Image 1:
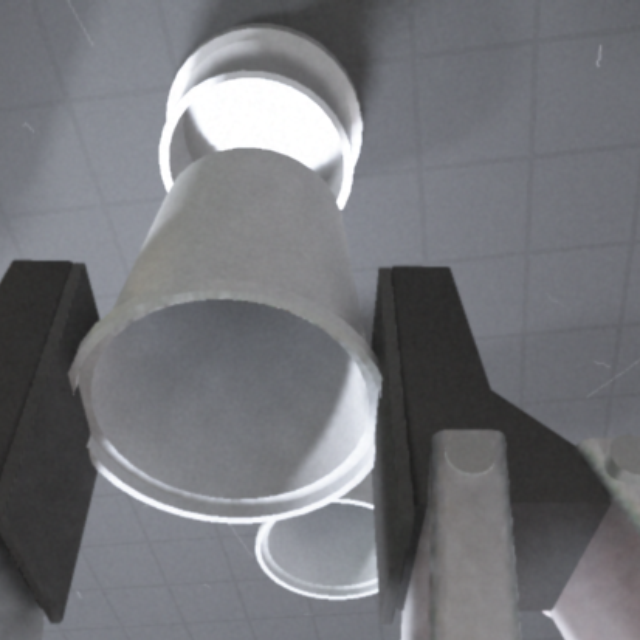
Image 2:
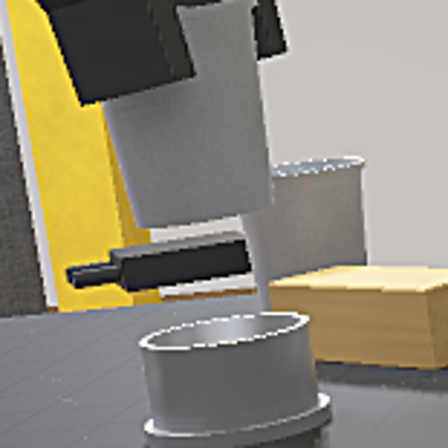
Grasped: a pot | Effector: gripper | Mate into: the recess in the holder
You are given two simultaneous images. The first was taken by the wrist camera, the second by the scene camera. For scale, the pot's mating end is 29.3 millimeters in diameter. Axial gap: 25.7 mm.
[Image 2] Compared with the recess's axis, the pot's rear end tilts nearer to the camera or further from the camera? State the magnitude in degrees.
Nearer, 1°

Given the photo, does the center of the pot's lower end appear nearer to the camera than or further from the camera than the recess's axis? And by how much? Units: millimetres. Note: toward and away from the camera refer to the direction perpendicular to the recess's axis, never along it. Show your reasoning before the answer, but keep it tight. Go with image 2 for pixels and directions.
Image 2: leading end at (205, 214), recess at (224, 330)
Image 1: leading end at (253, 232), recess at (256, 168)
Let g be the gap along the axis, d the offset away from image 2's camera, and s the offset to the right in image 2
s ≈ -0.1 mm
In image 2 it looks 25.1 mm out along the axis: 0.99 g + 0.15 d = 25.1
In image 1 it looks 1.6 mm across the axis (right is positive): -0.75 d - 0.66 s = 1.6
Solving: g = 25.7 mm, d = -2.0 mm
Final answer: Nearer, 2.0 mm
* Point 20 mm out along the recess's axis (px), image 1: (245, 219)
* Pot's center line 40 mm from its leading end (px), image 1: (232, 402)
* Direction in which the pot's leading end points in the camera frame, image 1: [-0.01, -0.66, 0.75]
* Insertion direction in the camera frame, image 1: [0.02, -0.64, 0.77]
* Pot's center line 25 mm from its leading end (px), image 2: (182, 97)
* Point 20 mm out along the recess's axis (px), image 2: (210, 239)
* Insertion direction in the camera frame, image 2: [0.11, 0.97, 0.20]
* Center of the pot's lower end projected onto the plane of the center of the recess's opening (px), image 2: (224, 331)
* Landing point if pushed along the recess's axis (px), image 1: (266, 165)

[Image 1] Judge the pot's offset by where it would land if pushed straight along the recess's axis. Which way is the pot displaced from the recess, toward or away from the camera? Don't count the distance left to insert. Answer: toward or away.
toward

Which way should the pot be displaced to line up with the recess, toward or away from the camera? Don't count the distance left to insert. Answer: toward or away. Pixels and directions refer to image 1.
away
